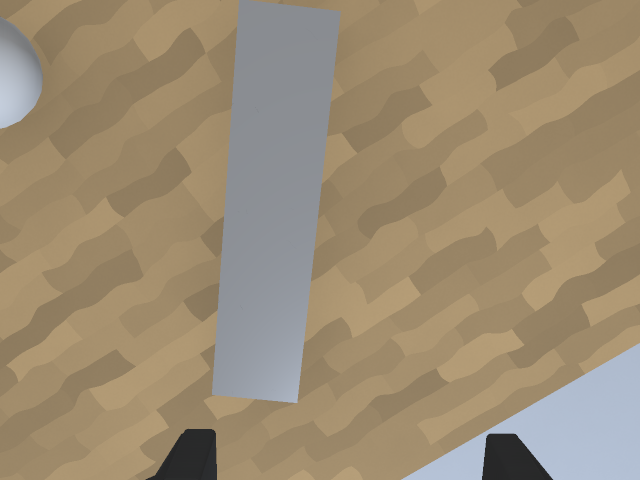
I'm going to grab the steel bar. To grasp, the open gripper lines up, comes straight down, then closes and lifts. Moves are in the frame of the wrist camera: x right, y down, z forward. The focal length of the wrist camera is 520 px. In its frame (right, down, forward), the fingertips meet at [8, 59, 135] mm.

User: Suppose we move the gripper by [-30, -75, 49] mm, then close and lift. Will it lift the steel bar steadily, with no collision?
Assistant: Yes.
